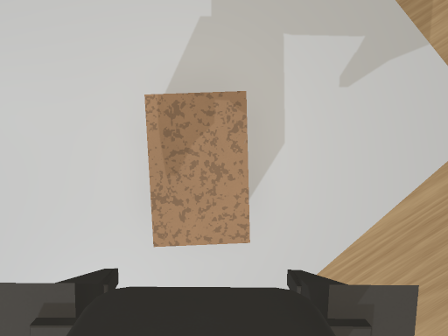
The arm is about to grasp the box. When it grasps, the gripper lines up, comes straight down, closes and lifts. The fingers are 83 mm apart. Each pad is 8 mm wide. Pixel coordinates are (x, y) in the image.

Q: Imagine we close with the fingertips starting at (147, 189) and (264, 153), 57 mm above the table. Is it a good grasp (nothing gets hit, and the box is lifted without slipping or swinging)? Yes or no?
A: Yes
